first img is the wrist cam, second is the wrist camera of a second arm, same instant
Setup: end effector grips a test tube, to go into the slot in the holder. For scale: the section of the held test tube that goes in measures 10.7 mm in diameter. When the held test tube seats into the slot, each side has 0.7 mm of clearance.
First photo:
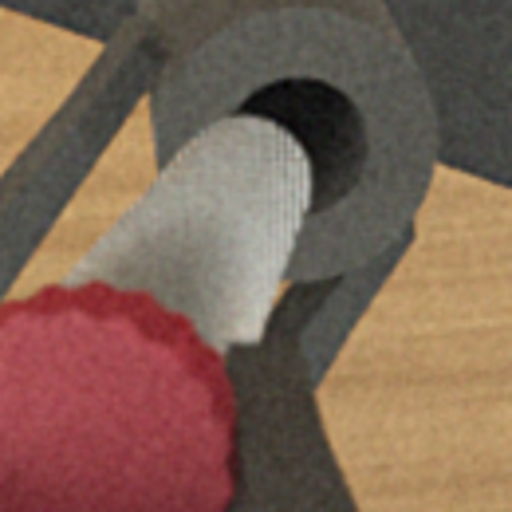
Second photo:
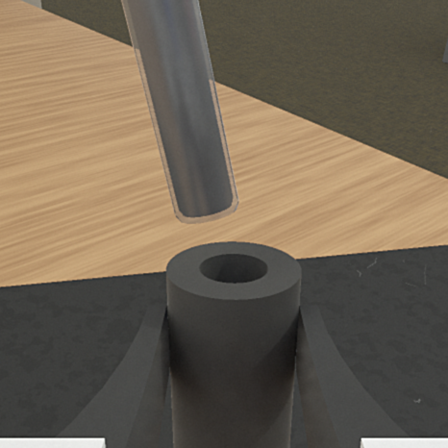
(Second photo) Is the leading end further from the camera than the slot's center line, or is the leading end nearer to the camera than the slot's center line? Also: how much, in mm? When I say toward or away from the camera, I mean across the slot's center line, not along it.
Nearer, 2.7 mm
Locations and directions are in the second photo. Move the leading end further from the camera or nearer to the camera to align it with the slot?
Further
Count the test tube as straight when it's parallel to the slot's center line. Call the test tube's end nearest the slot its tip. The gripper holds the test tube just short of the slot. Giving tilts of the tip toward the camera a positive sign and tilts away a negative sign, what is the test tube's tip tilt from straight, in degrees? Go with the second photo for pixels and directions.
+4°
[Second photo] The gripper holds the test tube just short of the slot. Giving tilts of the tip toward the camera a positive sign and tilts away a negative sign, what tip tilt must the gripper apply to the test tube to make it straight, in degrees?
-4°
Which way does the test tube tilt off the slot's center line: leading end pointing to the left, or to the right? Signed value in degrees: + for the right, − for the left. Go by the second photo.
12
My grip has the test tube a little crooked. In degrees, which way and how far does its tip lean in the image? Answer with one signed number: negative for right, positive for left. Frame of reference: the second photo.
-12°
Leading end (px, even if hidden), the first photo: (243, 183)
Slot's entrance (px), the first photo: (296, 147)
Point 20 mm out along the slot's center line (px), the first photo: (318, 219)
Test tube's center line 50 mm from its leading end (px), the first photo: (187, 274)
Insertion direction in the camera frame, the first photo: [-0.03, -0.34, 0.94]
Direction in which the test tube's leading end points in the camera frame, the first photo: [0.10, -0.17, 0.98]
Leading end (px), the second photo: (208, 213)
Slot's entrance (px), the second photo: (233, 267)
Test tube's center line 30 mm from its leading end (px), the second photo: (163, 16)
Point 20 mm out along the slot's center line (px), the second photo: (235, 154)
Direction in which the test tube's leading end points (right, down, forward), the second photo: [0.20, 0.90, 0.40]
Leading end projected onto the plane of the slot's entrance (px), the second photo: (208, 274)
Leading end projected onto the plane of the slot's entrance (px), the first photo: (235, 145)
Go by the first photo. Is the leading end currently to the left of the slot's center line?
Yes
